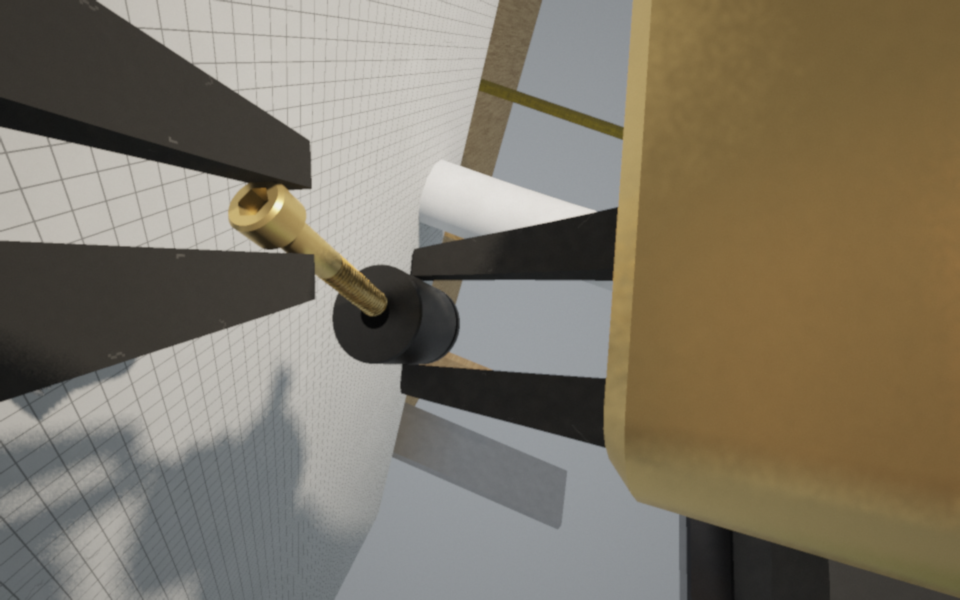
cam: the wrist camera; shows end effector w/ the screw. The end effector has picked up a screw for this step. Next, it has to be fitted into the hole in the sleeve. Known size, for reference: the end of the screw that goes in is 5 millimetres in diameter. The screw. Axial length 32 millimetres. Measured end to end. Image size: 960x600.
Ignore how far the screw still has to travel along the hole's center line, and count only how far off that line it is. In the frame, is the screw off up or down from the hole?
up
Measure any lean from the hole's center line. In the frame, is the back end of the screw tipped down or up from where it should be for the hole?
up
